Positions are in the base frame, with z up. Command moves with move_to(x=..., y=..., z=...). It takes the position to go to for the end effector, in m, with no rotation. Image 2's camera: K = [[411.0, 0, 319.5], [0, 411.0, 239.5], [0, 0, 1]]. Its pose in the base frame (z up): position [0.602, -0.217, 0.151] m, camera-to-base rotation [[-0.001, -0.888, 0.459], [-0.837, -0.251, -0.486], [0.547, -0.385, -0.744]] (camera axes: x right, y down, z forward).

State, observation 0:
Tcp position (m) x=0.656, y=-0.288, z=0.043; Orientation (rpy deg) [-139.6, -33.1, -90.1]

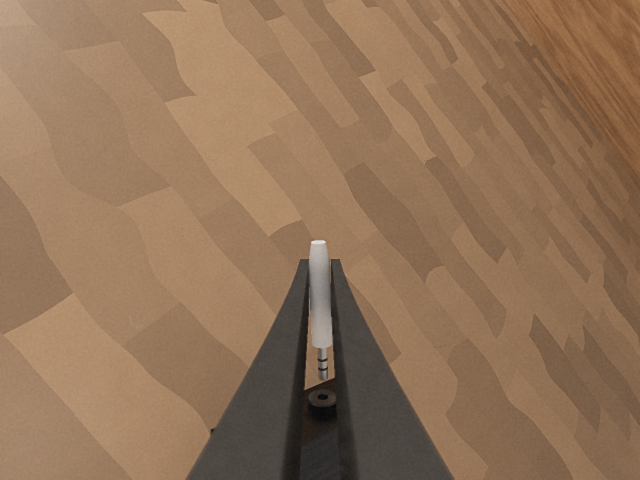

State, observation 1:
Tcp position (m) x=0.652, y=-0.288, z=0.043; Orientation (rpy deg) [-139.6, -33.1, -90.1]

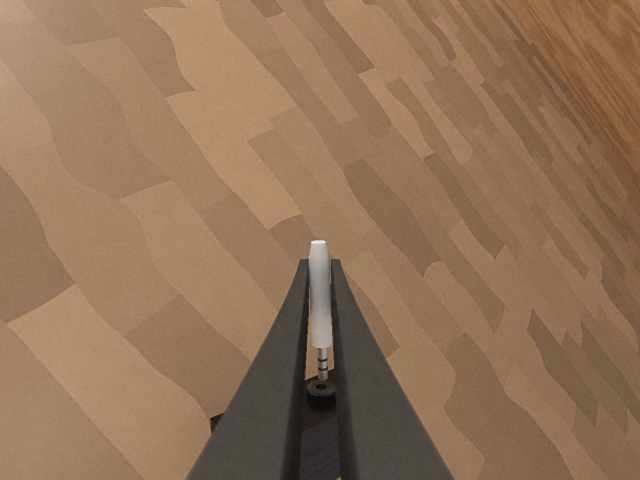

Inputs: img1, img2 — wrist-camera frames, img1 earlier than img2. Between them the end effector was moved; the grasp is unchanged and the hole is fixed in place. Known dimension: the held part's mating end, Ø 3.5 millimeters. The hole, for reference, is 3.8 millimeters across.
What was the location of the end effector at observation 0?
x=0.656, y=-0.288, z=0.043

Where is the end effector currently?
x=0.652, y=-0.288, z=0.043
